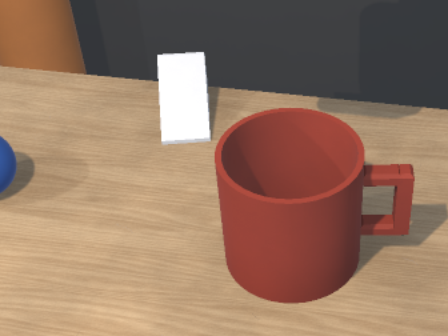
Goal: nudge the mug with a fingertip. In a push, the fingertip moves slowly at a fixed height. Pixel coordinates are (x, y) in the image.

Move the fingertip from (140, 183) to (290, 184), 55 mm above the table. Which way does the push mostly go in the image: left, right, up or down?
right

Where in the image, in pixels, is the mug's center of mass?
(301, 213)

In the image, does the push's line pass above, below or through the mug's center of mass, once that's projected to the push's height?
Through it

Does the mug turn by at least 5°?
No.
